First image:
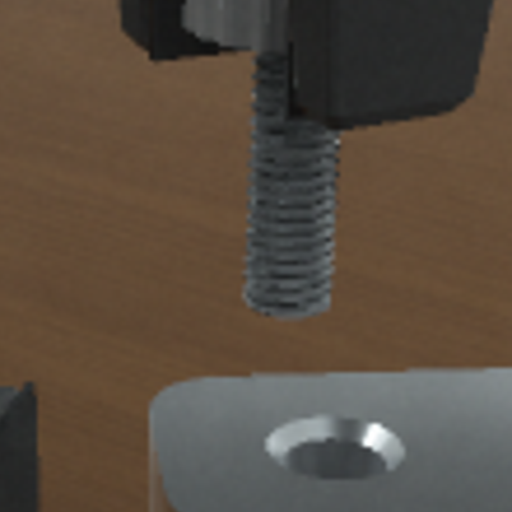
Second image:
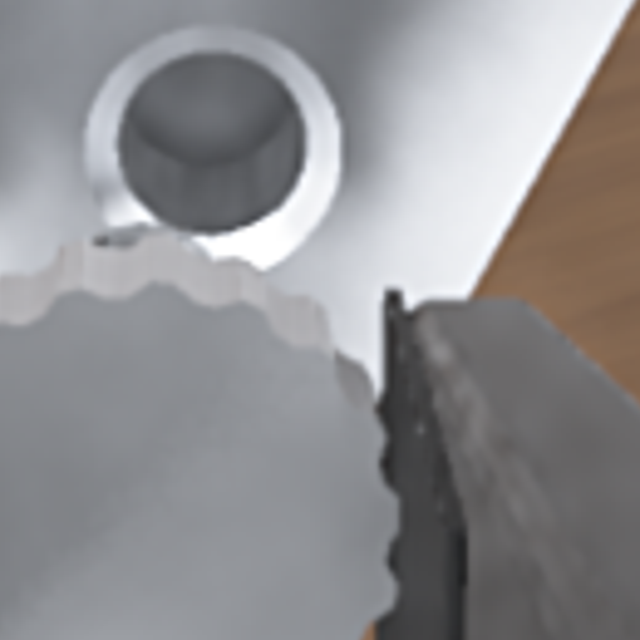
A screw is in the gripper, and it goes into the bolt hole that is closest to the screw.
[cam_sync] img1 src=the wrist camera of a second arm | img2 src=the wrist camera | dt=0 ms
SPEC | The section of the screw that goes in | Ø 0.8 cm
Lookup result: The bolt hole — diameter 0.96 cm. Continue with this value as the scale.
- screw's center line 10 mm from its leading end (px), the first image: (292, 196)
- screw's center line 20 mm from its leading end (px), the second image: (141, 438)
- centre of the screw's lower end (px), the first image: (287, 302)
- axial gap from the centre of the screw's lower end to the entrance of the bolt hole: 14 mm
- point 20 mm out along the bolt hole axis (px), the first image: (348, 244)
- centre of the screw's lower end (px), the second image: (143, 302)
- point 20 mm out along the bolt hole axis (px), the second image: (221, 255)
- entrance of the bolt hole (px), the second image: (212, 152)
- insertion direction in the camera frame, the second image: [-0.01, -0.24, 0.97]
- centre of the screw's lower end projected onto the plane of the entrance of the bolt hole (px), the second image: (143, 226)
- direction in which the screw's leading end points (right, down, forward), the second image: [-0.02, -0.24, 0.97]

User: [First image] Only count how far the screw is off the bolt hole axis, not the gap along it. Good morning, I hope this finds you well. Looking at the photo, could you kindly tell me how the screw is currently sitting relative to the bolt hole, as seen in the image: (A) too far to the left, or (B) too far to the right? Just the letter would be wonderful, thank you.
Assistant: A

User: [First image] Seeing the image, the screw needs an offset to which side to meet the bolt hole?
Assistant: The right
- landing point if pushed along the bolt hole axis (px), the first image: (280, 442)
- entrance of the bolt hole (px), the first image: (335, 447)
